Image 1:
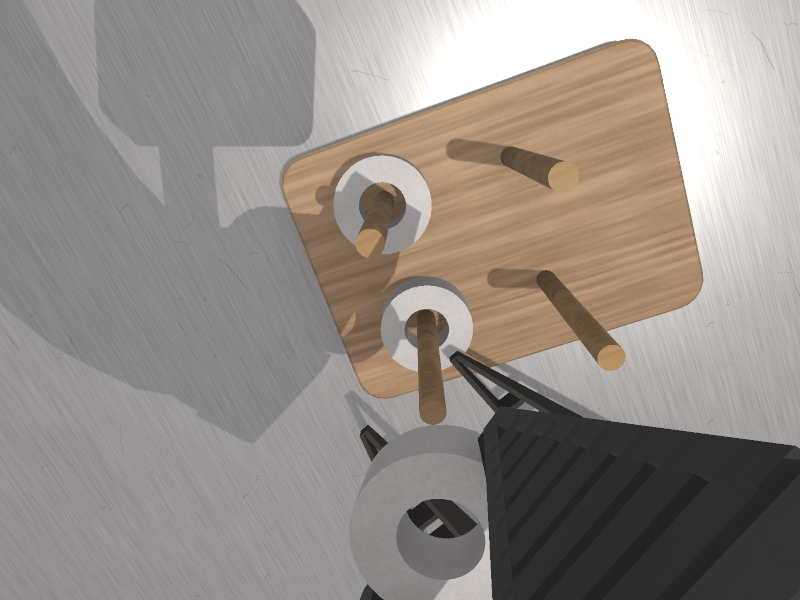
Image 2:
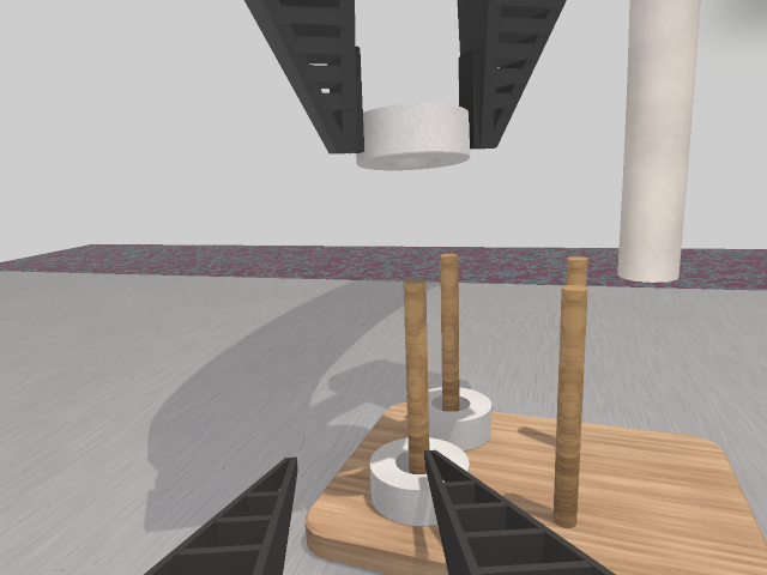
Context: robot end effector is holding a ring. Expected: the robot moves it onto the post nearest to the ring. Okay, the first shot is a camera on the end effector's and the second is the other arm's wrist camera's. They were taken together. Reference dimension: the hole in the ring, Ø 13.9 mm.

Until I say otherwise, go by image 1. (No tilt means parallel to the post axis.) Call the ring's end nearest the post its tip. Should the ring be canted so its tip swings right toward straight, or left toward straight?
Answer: Left
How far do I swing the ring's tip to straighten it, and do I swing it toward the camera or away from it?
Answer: 7°, toward the camera
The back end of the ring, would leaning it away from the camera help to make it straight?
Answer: Yes
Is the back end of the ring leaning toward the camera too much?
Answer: Yes
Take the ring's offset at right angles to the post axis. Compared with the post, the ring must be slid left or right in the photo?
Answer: Left
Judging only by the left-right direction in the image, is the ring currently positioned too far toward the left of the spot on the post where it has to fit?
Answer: No
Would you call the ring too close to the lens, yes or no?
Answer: No
